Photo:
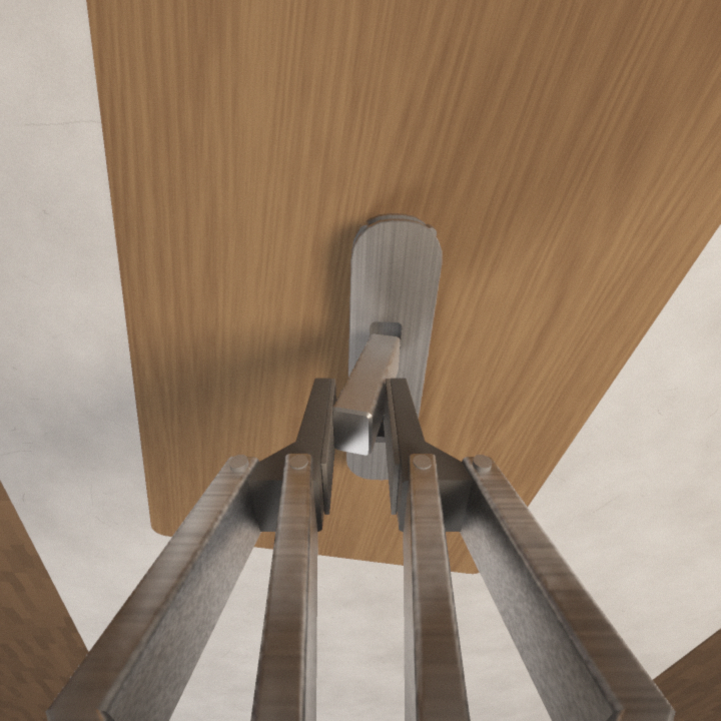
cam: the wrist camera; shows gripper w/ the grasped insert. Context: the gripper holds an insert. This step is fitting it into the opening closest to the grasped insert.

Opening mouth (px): (384, 341)
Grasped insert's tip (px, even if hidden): (384, 352)
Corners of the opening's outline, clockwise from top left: (370, 321), (402, 322), (398, 359), (367, 358)
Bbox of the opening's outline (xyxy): [367, 321, 402, 359]
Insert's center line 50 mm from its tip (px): (355, 423)
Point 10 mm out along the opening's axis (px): (386, 351)
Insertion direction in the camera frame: [0.00, -0.51, 0.86]
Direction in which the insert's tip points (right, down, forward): [0.25, -0.49, 0.83]
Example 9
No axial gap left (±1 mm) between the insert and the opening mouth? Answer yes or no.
No
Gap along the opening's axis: 9 mm
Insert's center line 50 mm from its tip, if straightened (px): (393, 427)
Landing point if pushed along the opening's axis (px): (383, 343)
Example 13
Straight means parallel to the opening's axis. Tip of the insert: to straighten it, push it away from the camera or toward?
Toward
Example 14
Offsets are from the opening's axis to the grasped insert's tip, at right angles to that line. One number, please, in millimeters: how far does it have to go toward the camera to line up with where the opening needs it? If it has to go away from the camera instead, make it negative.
+1 mm
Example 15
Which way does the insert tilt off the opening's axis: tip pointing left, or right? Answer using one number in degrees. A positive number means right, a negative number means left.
14.5
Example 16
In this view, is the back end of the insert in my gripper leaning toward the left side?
Yes
